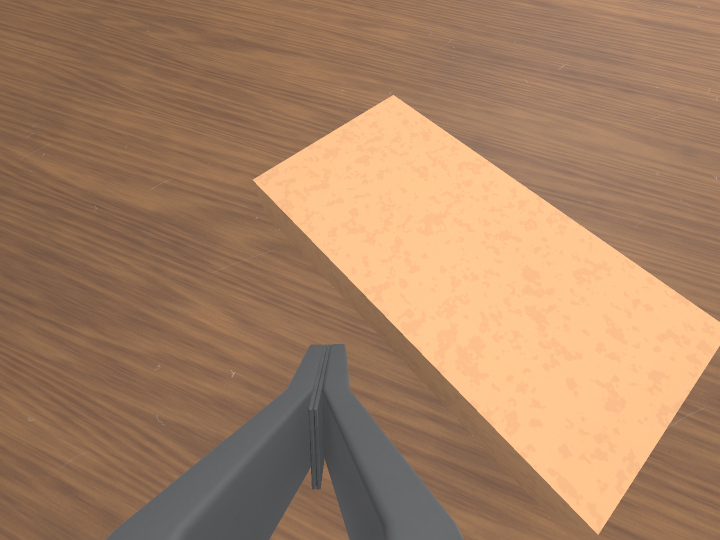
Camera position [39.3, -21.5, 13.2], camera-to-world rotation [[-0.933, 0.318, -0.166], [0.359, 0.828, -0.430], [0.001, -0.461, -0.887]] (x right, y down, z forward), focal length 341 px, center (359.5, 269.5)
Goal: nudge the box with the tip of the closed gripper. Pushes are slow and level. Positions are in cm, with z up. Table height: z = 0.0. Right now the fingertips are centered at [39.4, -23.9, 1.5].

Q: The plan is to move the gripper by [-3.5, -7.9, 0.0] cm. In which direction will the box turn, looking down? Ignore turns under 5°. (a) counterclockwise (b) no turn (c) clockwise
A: c

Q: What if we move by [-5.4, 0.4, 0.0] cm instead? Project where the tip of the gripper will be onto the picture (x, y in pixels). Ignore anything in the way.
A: [476, 326]

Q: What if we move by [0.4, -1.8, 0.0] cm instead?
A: [301, 328]

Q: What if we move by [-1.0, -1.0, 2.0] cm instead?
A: [345, 316]
